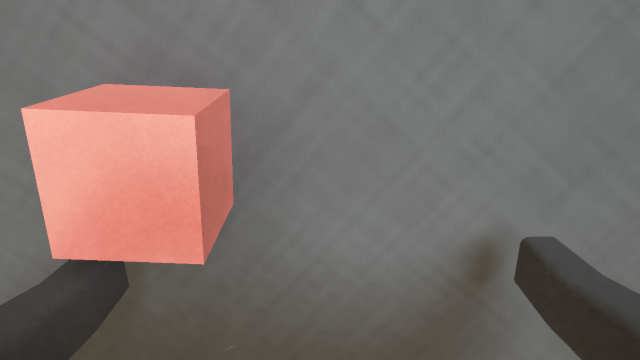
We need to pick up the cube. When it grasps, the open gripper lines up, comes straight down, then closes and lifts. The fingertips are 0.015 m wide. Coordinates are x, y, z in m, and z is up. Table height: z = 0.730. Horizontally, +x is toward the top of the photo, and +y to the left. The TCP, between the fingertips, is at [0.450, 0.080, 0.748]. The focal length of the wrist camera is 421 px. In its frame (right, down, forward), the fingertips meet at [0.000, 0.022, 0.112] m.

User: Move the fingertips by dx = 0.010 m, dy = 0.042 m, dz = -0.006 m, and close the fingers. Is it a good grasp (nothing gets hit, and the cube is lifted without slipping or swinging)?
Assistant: Yes.

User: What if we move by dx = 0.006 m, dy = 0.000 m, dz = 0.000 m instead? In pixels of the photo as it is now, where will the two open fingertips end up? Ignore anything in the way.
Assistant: [121, 247] and [520, 241]

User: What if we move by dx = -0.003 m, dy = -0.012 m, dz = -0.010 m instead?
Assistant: [182, 257] and [542, 252]
